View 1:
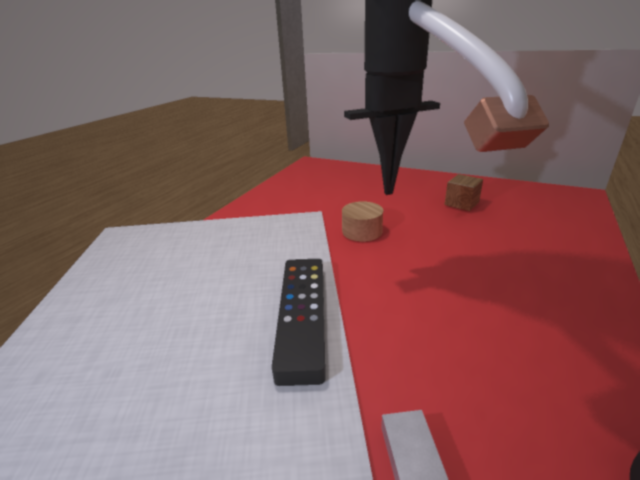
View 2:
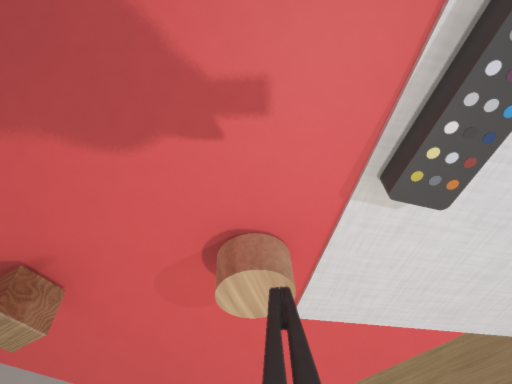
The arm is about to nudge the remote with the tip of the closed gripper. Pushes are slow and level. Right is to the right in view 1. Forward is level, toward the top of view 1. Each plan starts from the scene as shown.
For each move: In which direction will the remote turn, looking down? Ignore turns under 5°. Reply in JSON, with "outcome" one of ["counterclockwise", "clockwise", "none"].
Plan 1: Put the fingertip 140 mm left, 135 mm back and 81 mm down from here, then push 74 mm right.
{"outcome": "counterclockwise"}
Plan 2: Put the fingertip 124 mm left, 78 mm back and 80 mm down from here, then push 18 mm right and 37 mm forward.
{"outcome": "clockwise"}
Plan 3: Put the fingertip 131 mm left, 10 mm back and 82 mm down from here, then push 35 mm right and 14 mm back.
{"outcome": "clockwise"}
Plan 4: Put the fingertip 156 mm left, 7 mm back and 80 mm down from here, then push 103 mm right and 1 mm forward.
{"outcome": "clockwise"}
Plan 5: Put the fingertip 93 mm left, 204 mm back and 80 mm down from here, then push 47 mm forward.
{"outcome": "none"}
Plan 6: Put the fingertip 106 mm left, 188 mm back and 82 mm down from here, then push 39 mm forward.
{"outcome": "none"}
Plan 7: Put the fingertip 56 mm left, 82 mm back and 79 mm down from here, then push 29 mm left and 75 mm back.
{"outcome": "clockwise"}
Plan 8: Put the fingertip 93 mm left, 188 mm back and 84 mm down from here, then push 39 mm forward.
{"outcome": "none"}
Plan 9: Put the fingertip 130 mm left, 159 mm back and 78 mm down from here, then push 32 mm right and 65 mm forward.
{"outcome": "counterclockwise"}
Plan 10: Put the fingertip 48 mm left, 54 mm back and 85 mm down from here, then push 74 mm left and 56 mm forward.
{"outcome": "counterclockwise"}
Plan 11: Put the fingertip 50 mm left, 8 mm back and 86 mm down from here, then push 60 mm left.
{"outcome": "counterclockwise"}
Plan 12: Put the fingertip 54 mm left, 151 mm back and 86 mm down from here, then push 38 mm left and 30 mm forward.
{"outcome": "clockwise"}
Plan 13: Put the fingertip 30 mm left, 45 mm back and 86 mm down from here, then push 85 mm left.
{"outcome": "counterclockwise"}
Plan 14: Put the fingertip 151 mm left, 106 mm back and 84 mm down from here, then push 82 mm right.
{"outcome": "counterclockwise"}
